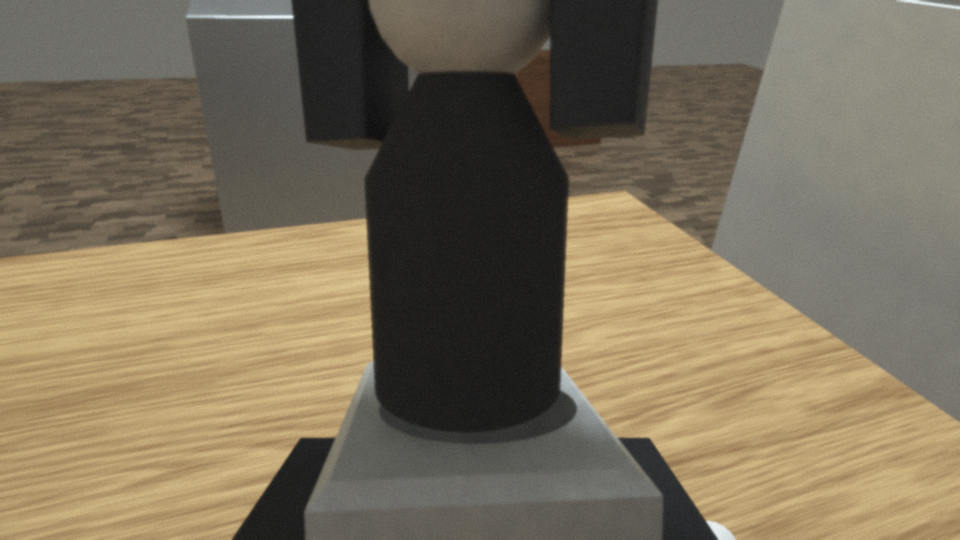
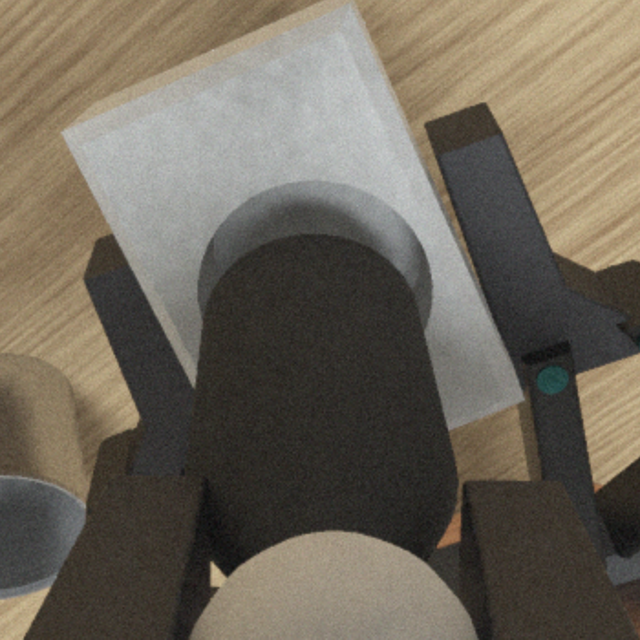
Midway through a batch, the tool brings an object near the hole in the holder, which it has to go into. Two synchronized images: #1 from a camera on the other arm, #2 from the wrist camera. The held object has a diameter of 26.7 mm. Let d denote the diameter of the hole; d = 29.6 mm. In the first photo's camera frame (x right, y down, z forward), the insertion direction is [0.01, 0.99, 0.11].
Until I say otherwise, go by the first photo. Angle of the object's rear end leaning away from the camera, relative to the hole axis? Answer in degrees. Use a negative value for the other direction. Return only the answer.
-9

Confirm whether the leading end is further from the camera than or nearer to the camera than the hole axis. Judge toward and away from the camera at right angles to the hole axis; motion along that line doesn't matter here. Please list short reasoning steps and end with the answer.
The first photo: leading end at (467,385), hole at (477,404)
The second photo: leading end at (311,329), hole at (315,293)
Let g be the gap along the axis, d the offset away from the first photo's camera, and s the offset to the right in the first photo
s ≈ -1.5 mm
In the first photo it looks 2.6 mm out along the axis: 0.94 g + 0.33 d = 2.6
In the second photo it looks 4.4 mm out along the axis: 0.37 g - 0.85 d - 0.38 s = 4.4
Solving: g = 3.8 mm, d = -2.9 mm
So: nearer

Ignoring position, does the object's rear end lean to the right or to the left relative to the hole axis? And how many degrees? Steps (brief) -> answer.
Leading end at (467,385)
30 mm back along its center line: (466,178)
If it were straight, that would be at (465,177)
The difference has a component of 1.9 px to the right
At about 7.35 px/mm, that's 1.9 / 7.35 = 0.3 mm
Its rear end leans asin(0.3 / 30) = 1° that way, so its leading end points to the left
So: 1° right

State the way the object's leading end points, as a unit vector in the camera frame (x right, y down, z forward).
[0.00, 0.97, 0.26]

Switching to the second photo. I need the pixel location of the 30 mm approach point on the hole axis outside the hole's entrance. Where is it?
(307,406)

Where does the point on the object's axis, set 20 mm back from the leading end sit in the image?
(317,429)

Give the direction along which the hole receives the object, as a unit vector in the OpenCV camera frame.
[0.01, -0.24, 0.97]

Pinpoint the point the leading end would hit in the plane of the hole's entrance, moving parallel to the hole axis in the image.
(312,317)

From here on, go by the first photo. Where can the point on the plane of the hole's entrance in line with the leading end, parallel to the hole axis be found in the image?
(468,410)
